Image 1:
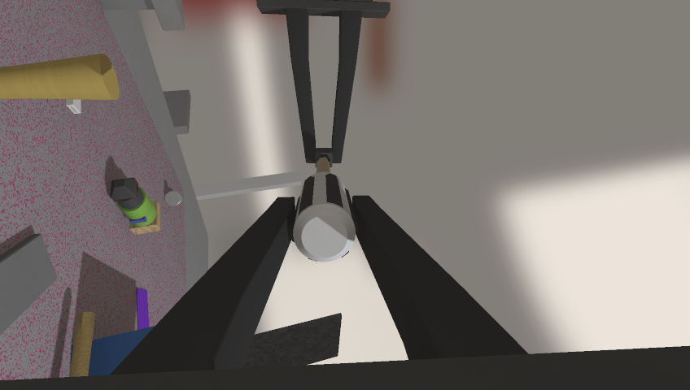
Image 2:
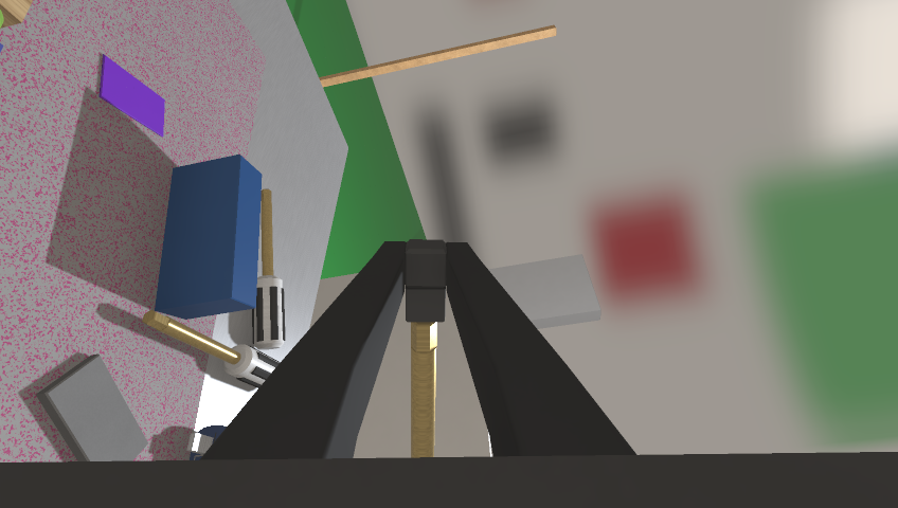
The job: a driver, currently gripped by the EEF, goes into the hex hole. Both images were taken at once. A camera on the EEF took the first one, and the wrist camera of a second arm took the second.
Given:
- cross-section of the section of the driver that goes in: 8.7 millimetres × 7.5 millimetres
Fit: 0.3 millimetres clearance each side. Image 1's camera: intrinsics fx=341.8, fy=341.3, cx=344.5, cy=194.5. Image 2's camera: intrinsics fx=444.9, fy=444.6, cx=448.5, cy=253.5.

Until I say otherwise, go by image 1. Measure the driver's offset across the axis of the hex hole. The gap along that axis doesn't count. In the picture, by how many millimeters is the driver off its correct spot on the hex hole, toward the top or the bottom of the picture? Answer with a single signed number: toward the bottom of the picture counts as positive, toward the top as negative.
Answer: +1.3 mm

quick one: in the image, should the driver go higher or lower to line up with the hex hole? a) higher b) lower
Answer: a
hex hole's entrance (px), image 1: (323, 160)
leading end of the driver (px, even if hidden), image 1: (323, 162)
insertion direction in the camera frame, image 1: [-0.06, -0.28, 0.96]
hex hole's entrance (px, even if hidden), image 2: (425, 314)
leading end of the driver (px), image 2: (423, 319)
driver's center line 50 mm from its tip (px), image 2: (422, 440)
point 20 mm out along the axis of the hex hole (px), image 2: (424, 367)
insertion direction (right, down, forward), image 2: [0.03, -0.94, -0.35]
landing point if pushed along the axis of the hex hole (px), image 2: (424, 312)
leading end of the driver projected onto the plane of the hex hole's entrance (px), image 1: (323, 161)

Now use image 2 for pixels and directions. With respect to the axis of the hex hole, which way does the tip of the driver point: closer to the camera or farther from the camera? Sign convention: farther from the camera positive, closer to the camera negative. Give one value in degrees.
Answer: 0
